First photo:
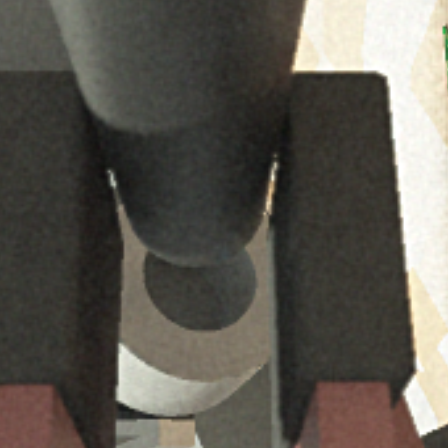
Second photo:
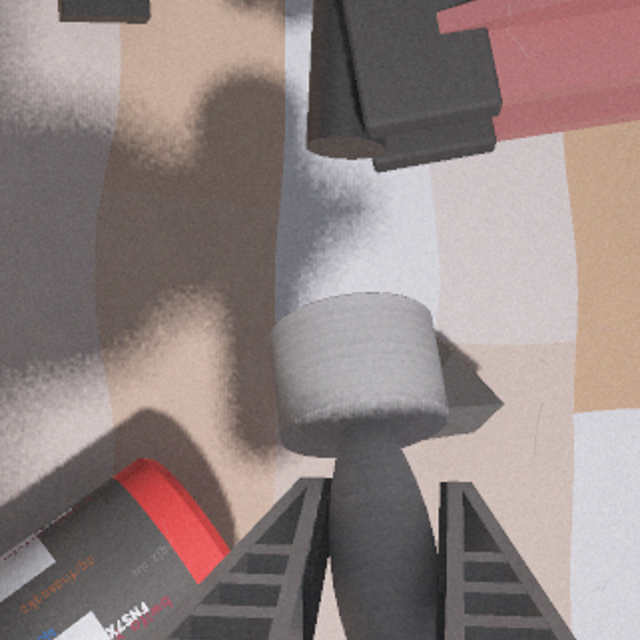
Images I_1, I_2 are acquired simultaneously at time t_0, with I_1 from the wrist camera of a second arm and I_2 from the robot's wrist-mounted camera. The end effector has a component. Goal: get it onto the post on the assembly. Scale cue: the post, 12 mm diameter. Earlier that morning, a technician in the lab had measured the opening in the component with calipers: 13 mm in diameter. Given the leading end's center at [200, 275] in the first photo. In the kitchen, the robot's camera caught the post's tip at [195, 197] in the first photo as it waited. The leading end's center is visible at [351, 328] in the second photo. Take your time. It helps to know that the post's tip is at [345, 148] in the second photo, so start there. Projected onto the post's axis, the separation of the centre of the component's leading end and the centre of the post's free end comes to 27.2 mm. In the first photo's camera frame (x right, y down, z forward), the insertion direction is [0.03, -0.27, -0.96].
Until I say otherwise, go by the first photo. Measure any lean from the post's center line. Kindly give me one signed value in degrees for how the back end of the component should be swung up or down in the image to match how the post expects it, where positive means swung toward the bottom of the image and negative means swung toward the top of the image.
-11°
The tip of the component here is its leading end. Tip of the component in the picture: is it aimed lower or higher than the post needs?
higher
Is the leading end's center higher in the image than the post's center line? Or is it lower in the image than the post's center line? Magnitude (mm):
lower, 1.9 mm
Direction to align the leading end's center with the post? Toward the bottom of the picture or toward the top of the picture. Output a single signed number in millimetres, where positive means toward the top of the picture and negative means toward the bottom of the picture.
1.9
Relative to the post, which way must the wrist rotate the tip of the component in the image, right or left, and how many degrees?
Left, 16 degrees
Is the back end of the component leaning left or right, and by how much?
Left, 16°
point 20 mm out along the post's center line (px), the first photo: [198, 245]
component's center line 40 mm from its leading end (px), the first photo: [127, 373]
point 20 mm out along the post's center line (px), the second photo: [340, 279]
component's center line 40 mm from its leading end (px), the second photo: [390, 607]
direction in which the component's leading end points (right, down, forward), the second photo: [-0.15, -0.88, 0.46]
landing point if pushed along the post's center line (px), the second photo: [358, 149]
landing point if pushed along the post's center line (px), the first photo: [196, 218]
